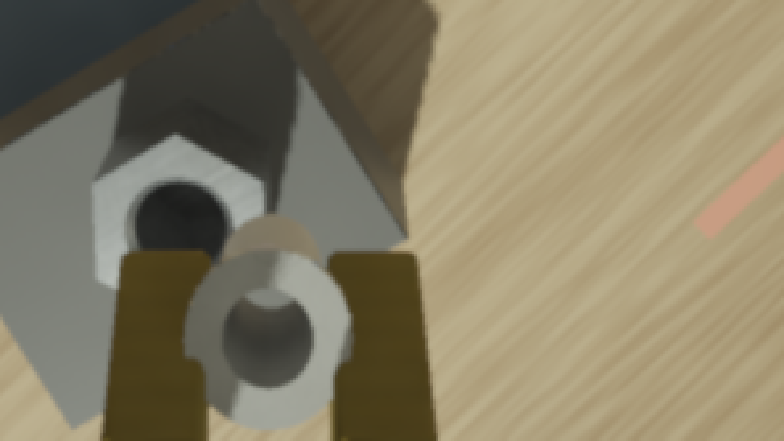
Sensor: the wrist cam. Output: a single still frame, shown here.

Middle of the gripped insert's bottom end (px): (271, 267)
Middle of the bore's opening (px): (179, 231)
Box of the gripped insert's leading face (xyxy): [221, 214, 321, 321]
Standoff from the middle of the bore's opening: 12.7 mm
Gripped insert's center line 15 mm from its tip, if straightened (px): (262, 339)
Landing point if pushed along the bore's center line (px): (277, 217)

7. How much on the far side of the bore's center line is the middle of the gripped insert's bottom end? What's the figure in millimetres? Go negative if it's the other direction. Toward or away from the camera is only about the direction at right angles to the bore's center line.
-4.7

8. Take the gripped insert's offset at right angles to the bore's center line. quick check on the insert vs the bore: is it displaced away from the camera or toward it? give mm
toward the camera, 4.7 mm

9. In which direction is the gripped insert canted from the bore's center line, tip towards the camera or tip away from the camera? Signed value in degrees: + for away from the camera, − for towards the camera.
15

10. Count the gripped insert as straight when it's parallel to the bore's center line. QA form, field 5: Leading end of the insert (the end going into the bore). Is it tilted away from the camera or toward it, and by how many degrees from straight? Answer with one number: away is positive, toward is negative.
15°
